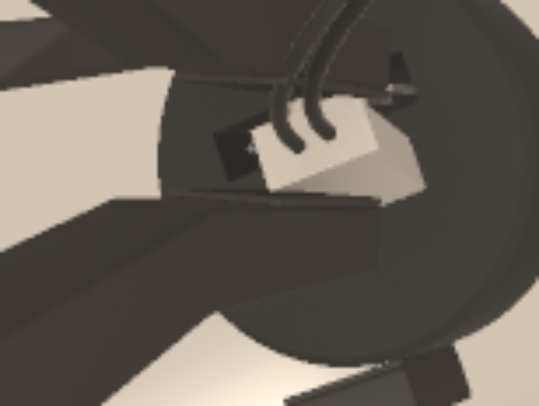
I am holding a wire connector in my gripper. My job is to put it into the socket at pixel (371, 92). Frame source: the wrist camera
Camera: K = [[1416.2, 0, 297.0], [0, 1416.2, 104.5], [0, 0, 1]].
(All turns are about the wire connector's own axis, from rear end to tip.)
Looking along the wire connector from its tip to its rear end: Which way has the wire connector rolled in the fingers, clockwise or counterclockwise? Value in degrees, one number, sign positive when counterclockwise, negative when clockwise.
-25
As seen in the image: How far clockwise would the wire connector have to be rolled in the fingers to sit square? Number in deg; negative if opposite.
25
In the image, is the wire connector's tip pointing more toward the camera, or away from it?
Away
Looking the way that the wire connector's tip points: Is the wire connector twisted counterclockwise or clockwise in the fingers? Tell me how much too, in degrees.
Counterclockwise, 25 deg
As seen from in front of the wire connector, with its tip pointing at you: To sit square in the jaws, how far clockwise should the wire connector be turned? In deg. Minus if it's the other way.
-25
